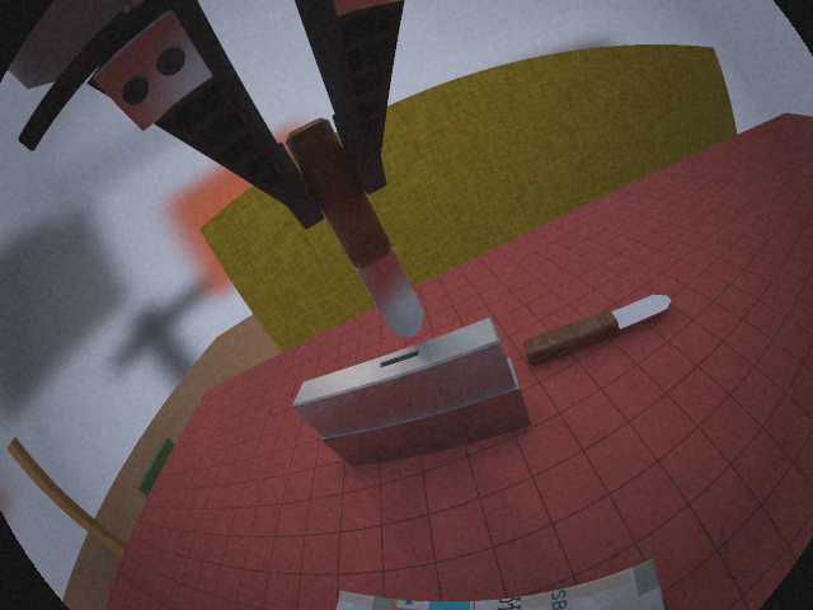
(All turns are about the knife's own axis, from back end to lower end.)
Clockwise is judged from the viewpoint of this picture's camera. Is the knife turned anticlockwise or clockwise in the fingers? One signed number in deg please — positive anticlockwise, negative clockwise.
9.7
